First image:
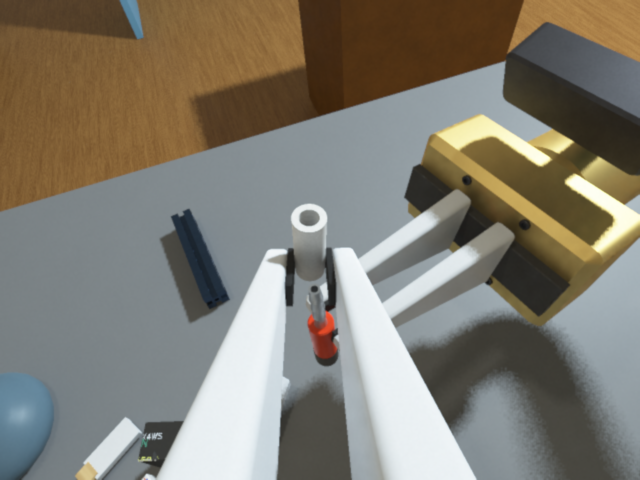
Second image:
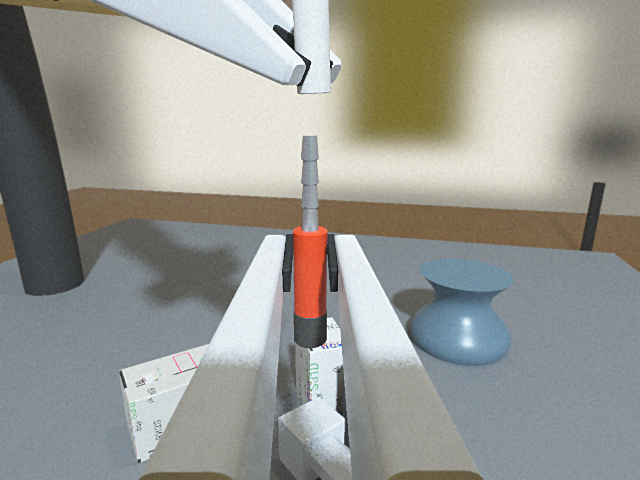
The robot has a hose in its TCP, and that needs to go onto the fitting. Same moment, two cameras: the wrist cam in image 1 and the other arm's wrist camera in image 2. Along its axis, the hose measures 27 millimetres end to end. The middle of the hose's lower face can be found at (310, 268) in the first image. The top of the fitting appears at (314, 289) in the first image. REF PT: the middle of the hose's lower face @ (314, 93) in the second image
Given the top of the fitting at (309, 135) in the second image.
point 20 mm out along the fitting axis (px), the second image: (309, 62)
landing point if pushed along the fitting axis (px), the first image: (313, 285)
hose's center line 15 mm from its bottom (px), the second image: (311, 35)
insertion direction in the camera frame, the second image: [0.00, 0.96, 0.29]
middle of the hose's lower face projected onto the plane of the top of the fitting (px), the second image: (314, 135)
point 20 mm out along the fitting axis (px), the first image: (308, 258)
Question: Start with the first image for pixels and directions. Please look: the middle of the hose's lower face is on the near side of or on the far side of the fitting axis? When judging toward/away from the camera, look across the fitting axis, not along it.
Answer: far side
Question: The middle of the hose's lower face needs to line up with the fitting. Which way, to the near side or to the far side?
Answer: near side
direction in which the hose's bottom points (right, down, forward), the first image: [0.01, 0.57, 0.82]
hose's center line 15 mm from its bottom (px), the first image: (309, 242)
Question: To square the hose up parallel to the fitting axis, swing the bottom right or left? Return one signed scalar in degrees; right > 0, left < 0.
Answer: 5
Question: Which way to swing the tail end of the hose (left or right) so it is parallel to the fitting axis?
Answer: left
